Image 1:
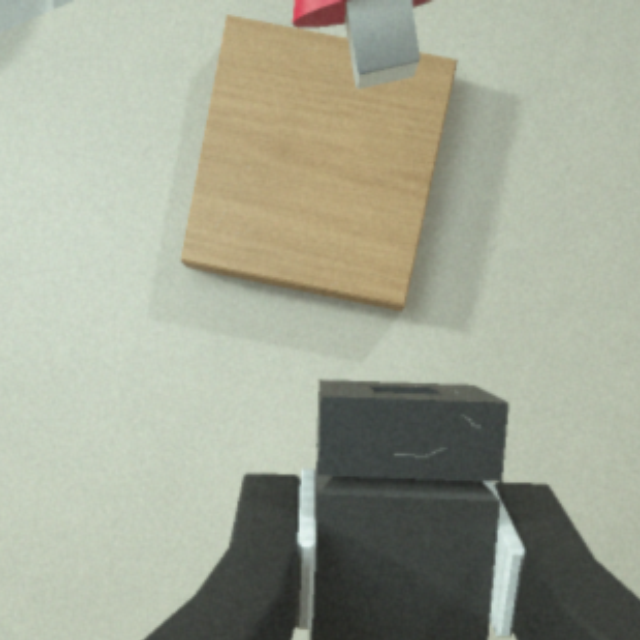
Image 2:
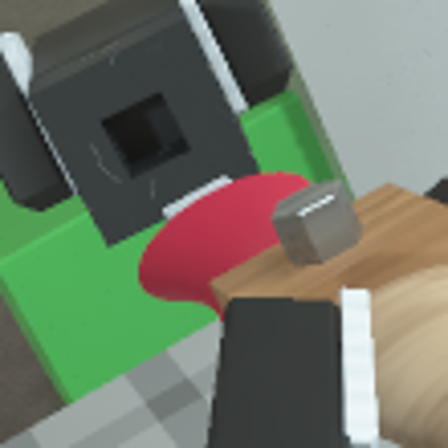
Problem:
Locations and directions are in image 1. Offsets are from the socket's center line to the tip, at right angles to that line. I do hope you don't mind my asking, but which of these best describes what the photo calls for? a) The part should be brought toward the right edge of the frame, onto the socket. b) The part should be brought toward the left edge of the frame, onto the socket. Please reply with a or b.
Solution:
a

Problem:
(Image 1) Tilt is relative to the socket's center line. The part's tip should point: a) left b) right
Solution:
a

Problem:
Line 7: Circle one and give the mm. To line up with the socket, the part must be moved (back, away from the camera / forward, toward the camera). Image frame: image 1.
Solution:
Forward, toward the camera, 2 mm
